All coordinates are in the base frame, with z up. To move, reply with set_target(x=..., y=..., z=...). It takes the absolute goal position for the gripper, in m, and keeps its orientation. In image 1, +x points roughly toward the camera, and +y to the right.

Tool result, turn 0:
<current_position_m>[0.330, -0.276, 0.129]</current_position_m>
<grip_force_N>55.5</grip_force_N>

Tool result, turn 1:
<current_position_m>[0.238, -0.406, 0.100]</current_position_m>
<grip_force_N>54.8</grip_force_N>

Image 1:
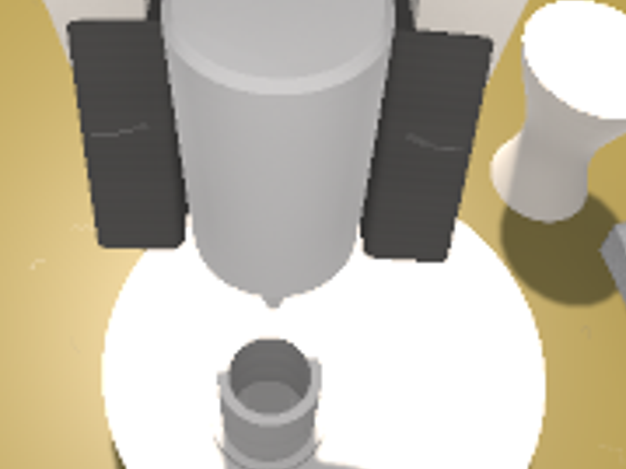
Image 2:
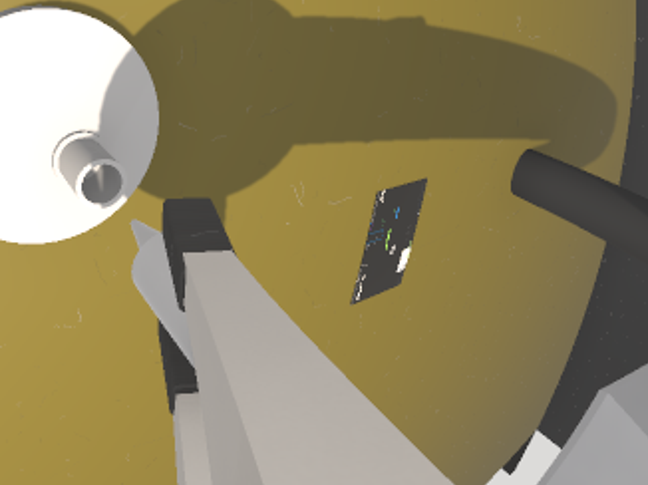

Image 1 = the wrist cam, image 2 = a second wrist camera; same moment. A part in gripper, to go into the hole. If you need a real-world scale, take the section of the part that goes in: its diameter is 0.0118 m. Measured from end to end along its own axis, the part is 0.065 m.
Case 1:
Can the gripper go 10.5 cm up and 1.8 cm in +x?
set_target(x=0.256, y=-0.406, z=0.205)
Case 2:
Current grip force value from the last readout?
54.8 N
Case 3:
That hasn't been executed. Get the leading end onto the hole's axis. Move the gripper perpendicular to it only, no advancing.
set_target(x=0.238, y=-0.406, z=0.100)
